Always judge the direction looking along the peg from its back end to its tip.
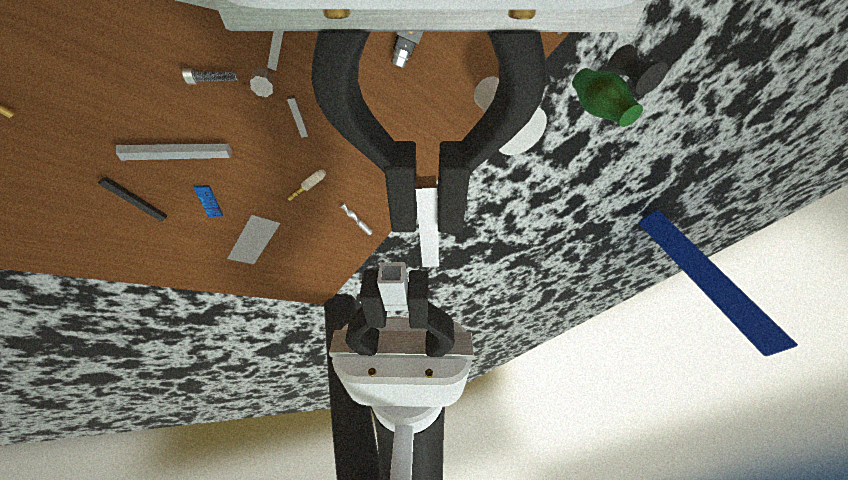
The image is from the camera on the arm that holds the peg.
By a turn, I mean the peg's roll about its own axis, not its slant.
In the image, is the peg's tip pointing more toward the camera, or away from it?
away

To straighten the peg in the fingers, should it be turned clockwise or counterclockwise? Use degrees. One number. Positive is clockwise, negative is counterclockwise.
3
